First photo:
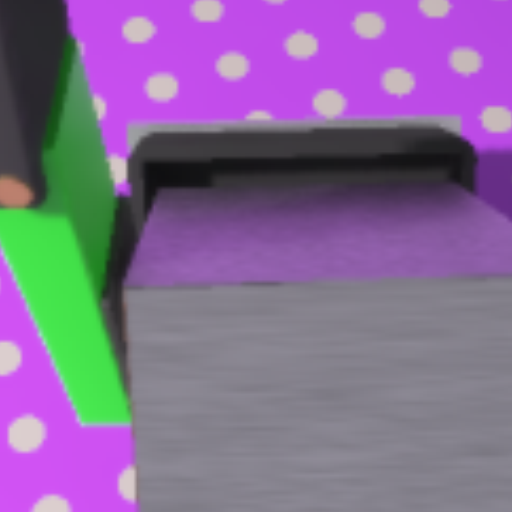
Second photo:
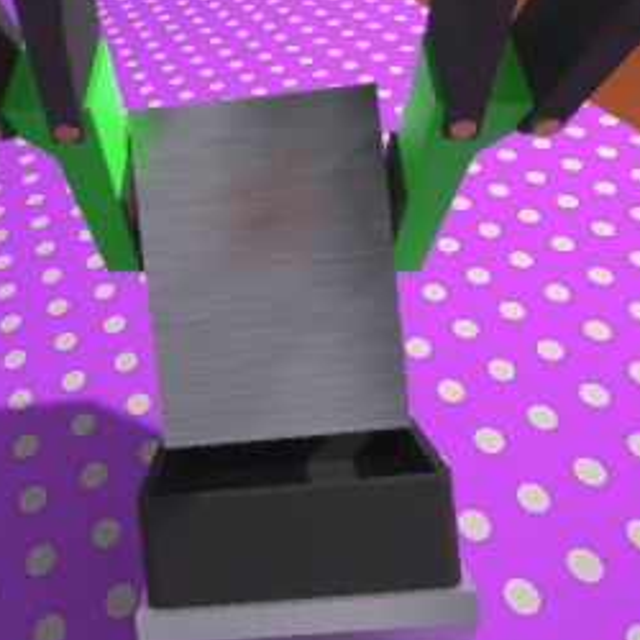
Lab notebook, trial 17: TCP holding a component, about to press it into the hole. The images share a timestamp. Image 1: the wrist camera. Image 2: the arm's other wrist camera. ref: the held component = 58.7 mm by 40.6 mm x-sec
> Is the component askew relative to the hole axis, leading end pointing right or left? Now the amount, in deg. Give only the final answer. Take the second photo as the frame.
0 deg
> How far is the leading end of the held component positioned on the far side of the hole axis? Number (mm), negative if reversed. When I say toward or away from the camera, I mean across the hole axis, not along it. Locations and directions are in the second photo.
0
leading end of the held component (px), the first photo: (308, 283)
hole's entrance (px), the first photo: (304, 272)
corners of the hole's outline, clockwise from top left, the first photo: (141, 160), (462, 152), (455, 374), (154, 385)
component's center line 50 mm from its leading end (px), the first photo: (332, 358)
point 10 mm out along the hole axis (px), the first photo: (308, 283)
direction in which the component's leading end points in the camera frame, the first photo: [-0.05, -0.30, 0.95]
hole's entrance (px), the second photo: (287, 445)
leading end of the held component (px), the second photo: (283, 412)
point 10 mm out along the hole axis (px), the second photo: (283, 408)
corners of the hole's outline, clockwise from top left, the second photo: (176, 426), (393, 406), (438, 472), (148, 496)
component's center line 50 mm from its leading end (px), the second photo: (264, 226)
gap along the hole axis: 9 mm
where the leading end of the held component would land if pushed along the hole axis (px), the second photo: (287, 445)
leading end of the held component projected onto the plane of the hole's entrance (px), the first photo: (304, 273)
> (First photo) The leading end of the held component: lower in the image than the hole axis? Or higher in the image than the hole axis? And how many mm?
0 mm
